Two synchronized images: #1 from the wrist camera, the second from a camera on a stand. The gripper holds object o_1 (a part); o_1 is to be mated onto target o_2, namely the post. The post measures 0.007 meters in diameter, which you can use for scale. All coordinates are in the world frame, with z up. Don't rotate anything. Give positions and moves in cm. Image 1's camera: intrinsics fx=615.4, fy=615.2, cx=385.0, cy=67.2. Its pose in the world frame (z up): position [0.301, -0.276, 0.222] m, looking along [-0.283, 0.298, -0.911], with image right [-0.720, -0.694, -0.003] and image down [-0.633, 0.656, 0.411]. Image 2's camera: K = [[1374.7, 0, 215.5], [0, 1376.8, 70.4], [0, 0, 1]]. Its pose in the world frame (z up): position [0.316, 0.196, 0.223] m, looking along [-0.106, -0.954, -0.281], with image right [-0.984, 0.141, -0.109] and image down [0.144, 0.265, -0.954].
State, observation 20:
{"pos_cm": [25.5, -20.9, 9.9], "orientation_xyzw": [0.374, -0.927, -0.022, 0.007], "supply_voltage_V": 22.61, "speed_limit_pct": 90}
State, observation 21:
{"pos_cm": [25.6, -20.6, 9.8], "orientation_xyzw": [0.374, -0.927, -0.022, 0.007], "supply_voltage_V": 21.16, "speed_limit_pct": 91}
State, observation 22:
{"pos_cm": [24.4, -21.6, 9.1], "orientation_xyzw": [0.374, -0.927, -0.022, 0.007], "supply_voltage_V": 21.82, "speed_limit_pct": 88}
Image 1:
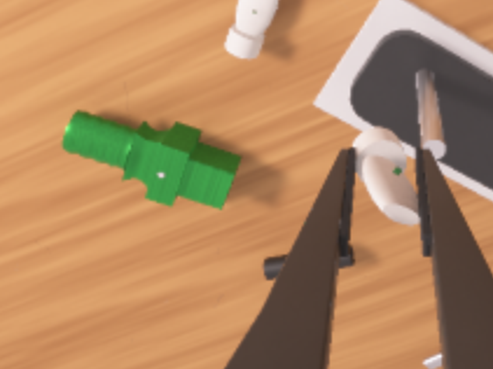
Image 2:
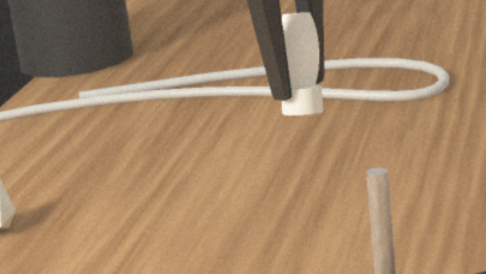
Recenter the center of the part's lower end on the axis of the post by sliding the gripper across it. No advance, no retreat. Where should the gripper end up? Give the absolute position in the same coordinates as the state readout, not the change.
[22.1, -21.7, 9.1]

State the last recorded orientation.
[0.374, -0.927, -0.022, 0.007]
